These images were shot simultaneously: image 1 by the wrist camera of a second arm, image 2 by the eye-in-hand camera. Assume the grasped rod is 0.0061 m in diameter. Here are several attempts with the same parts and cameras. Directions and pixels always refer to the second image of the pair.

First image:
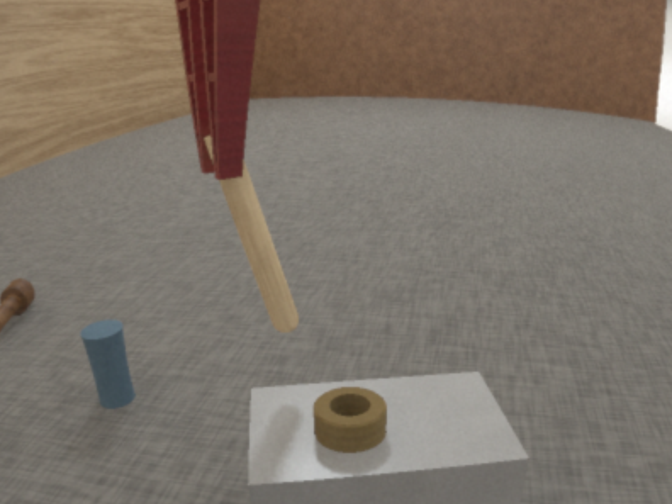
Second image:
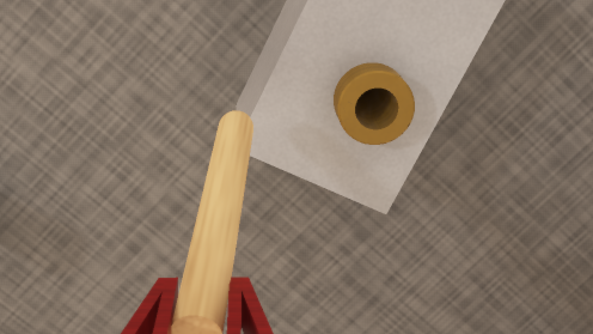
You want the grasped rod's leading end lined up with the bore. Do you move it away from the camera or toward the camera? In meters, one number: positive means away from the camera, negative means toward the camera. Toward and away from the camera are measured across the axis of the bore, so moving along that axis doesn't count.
0.0076
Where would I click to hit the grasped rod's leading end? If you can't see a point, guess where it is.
(237, 118)
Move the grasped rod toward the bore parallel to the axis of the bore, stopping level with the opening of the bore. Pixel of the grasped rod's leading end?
(238, 108)
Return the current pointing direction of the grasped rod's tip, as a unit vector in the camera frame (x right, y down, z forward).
[0.06, -0.47, 0.88]

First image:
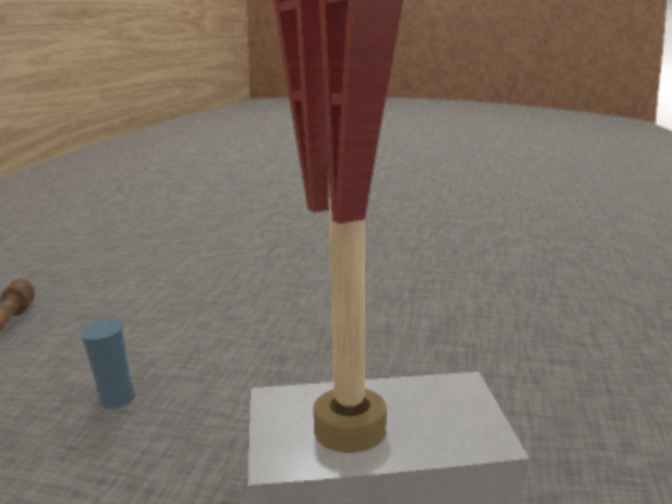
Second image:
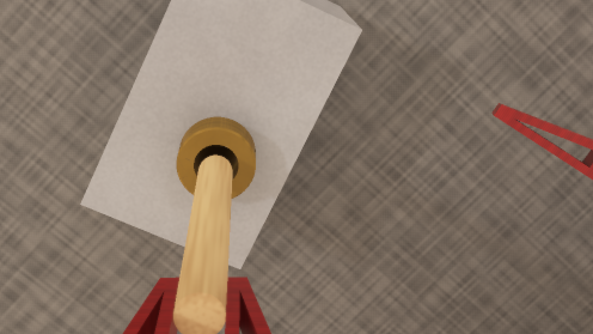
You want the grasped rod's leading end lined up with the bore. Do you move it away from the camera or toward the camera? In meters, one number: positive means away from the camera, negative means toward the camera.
0.0000
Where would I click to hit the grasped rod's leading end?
(216, 166)
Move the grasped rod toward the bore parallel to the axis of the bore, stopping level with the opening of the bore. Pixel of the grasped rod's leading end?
(216, 165)
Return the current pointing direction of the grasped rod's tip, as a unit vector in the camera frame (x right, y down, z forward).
[-0.04, -0.23, 0.97]

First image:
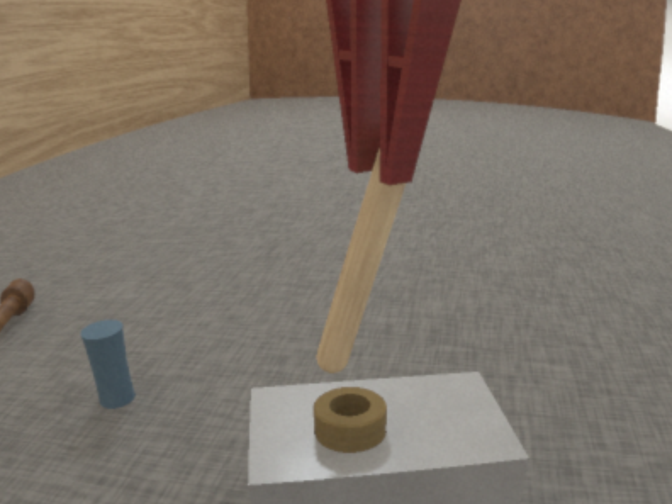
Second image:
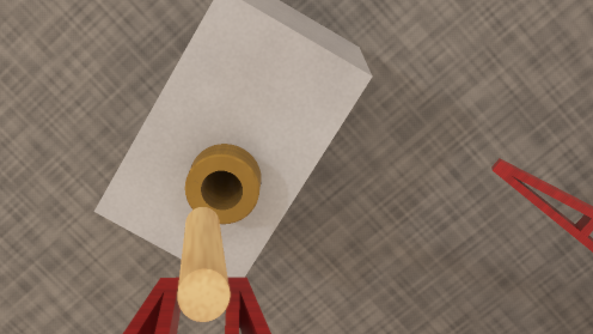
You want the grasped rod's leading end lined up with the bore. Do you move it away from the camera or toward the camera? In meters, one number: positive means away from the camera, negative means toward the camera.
-0.0036
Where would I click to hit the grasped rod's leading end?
(202, 220)
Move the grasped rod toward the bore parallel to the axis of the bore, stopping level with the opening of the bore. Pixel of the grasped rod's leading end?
(207, 204)
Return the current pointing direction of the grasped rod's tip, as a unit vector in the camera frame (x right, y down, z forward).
[-0.11, 0.04, 0.99]

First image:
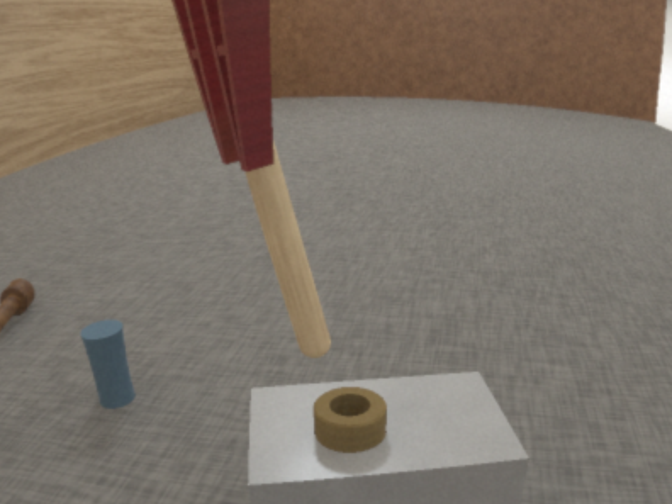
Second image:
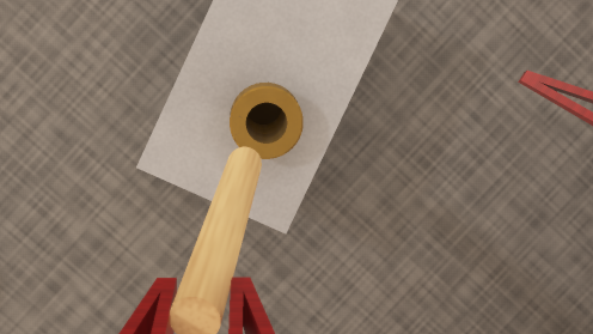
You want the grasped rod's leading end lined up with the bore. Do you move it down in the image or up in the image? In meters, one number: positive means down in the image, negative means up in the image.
-0.0043
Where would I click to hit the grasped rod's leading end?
(246, 157)
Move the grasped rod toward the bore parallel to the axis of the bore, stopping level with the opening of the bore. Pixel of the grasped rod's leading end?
(246, 145)
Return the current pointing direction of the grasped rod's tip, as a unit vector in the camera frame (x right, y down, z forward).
[0.09, -0.28, 0.96]

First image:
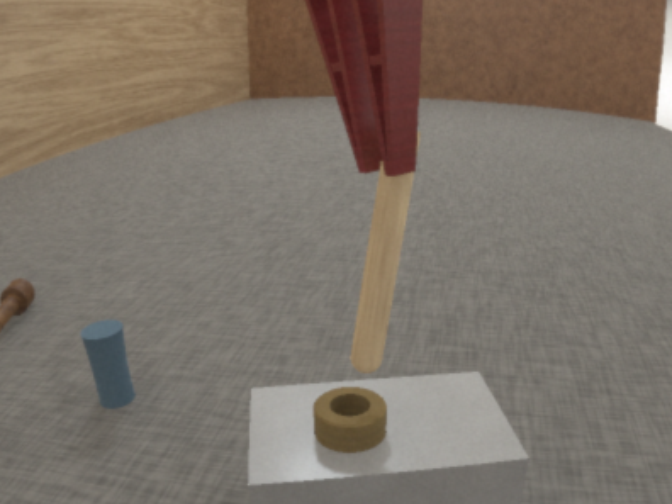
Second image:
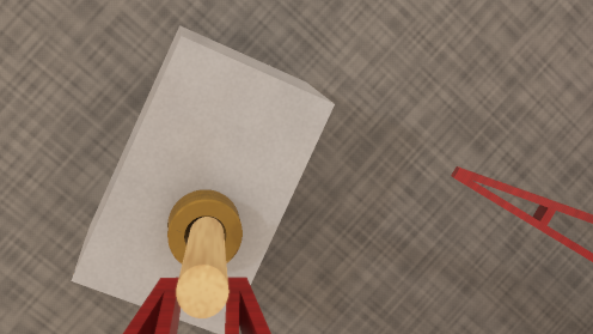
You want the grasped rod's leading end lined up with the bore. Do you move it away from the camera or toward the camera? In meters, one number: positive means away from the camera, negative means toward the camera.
0.0034
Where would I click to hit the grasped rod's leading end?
(207, 231)
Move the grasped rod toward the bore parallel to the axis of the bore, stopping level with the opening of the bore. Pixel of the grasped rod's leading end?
(205, 219)
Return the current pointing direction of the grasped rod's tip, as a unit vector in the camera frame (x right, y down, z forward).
[-0.09, 0.09, 0.99]

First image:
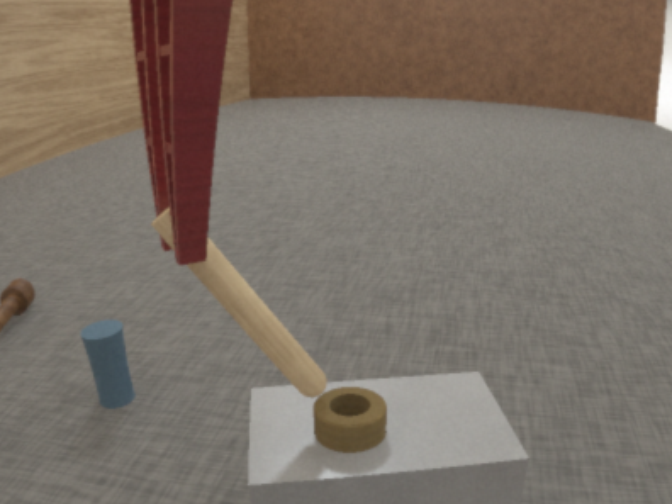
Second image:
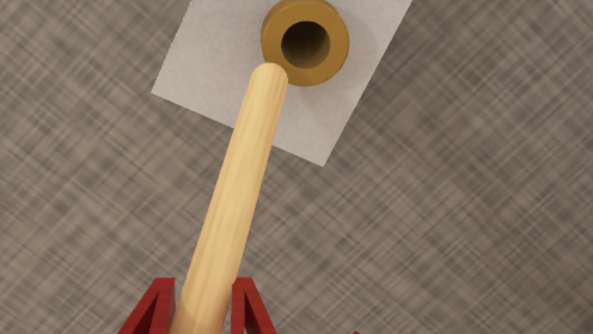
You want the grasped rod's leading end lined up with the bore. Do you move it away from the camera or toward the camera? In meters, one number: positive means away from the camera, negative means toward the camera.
-0.0022
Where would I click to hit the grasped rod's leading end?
(273, 68)
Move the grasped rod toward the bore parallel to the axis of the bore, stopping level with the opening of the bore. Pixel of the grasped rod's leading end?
(272, 66)
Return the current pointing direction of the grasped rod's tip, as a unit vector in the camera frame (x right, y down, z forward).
[0.21, -0.71, 0.67]
